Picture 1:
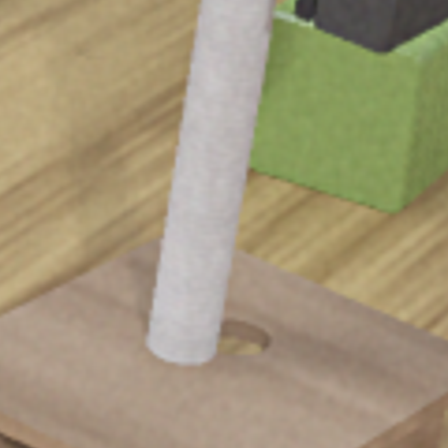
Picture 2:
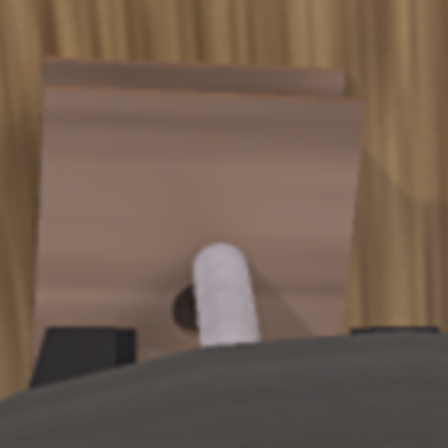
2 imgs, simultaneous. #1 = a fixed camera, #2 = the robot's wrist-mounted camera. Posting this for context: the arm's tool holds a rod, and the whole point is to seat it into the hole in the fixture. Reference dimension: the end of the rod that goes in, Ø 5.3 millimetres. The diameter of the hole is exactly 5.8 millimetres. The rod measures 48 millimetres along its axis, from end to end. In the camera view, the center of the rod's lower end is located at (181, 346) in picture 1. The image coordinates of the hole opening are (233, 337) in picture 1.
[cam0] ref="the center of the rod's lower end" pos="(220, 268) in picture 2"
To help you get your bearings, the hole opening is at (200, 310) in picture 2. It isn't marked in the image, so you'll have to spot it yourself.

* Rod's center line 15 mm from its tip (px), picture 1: (210, 170)
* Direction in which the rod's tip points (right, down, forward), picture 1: [-0.15, 0.82, 0.55]
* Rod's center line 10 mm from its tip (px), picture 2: (225, 306)
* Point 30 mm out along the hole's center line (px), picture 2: (232, 440)
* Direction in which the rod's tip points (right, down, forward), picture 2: [0.00, -0.34, 0.94]
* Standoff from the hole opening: 0.3 mm
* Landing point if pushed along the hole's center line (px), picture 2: (219, 267)
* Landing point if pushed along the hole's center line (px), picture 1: (181, 349)
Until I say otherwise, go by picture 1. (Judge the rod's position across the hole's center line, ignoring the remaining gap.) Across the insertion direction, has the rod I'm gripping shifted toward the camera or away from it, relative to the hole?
It has shifted toward the camera.
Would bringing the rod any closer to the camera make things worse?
Yes
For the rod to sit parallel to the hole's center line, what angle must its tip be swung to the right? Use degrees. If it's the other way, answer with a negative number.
3
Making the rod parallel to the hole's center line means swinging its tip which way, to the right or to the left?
Right
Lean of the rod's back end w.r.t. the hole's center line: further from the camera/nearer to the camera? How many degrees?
1° nearer
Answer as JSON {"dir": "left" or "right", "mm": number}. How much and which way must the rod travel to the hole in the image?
{"dir": "right", "mm": 3.9}
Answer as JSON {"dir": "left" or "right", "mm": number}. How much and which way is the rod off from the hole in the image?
{"dir": "left", "mm": 3.9}
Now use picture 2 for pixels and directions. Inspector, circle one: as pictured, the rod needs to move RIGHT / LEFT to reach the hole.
Left
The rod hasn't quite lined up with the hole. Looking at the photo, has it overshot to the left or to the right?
It has overshot to the right.
